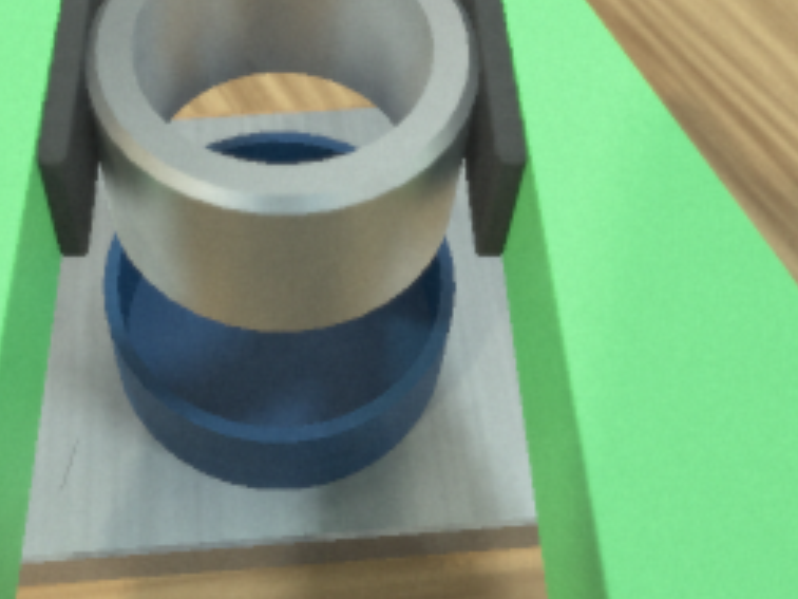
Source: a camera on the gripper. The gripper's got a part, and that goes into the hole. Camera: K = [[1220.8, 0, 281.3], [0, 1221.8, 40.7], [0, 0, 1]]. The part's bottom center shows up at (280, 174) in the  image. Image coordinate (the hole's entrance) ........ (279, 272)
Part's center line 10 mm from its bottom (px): (281, 106)
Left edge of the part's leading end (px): (107, 174)
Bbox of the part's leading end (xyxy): [108, 44, 454, 331]
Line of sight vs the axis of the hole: 30.3 degrees
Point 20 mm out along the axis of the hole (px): (279, 165)
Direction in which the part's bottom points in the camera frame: [-0.01, 0.66, 0.75]
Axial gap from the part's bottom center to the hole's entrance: 25.1 mm
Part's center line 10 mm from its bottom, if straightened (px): (280, 106)
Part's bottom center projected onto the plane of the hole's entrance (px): (280, 310)

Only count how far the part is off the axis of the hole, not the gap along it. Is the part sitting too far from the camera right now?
No

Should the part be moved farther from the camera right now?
Yes

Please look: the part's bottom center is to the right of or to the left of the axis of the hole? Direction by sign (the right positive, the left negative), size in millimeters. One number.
0.2
